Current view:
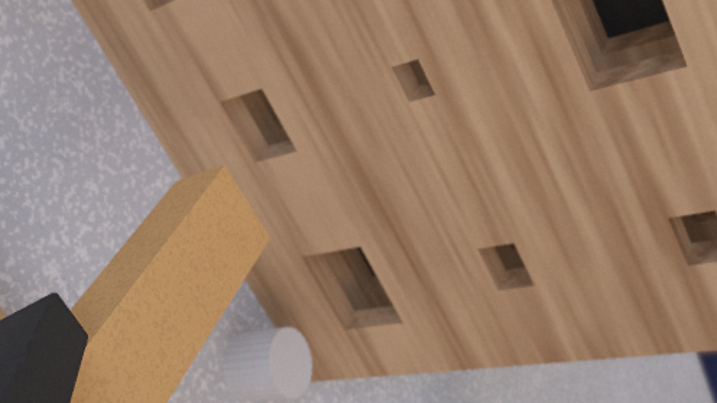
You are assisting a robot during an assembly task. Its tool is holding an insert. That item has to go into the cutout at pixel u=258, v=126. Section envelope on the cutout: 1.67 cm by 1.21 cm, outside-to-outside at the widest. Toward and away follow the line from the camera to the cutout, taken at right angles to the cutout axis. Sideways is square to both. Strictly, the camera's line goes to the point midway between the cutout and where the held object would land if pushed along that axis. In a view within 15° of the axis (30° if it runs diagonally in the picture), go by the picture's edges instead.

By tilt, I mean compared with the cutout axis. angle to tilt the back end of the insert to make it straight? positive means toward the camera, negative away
-3°
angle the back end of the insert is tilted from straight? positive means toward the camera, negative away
+3°
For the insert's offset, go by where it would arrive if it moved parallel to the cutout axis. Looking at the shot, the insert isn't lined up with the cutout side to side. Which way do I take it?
Left
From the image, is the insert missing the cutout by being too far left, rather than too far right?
No
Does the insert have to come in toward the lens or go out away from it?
out
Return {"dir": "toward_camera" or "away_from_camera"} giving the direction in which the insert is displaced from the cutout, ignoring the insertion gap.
{"dir": "toward_camera"}
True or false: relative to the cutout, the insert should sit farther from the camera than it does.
True
